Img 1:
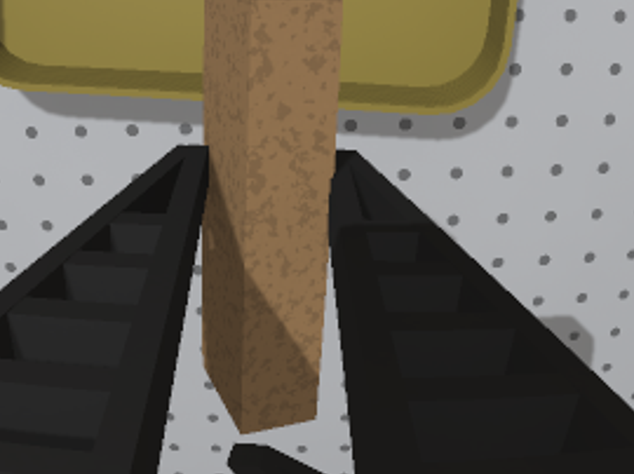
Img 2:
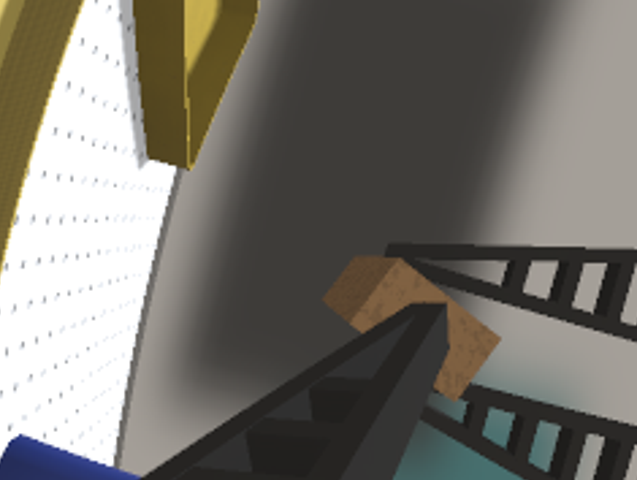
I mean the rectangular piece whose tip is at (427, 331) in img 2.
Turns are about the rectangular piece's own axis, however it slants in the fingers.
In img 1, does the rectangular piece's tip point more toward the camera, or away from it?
Away
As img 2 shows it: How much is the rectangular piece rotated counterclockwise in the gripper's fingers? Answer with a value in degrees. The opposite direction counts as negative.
-21
